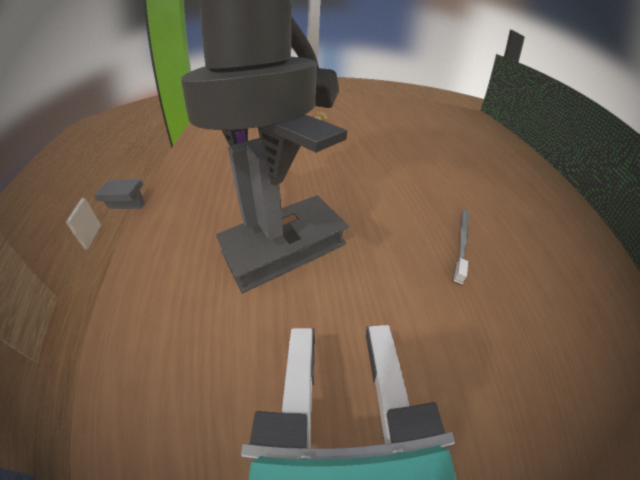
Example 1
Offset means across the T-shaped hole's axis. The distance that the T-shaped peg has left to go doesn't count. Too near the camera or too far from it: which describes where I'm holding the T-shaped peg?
Too near the camera.
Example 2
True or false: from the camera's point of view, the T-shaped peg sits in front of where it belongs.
True
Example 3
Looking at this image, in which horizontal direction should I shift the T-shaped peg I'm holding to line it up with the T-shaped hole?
To the right.
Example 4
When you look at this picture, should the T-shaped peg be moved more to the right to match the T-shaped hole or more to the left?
right
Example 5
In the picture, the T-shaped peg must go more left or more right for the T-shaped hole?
More right
